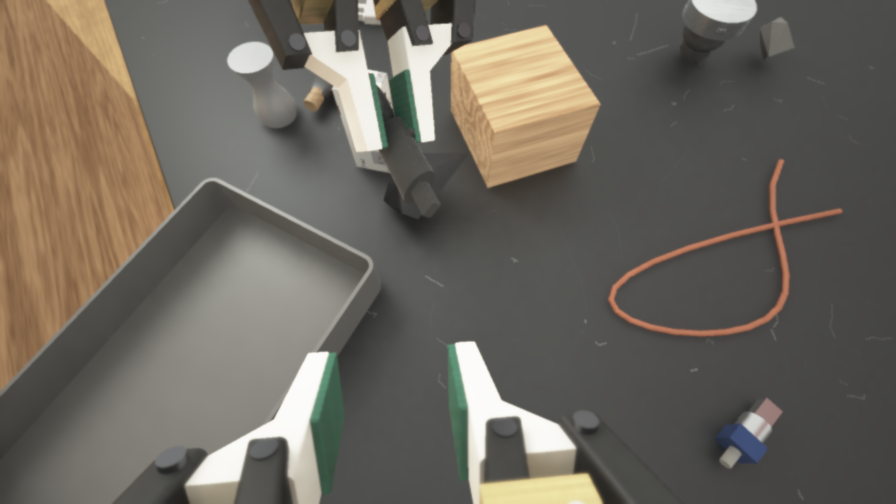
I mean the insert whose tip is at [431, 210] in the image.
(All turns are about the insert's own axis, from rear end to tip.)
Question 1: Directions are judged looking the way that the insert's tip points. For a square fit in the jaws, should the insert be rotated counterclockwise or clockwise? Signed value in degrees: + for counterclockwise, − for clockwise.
-32
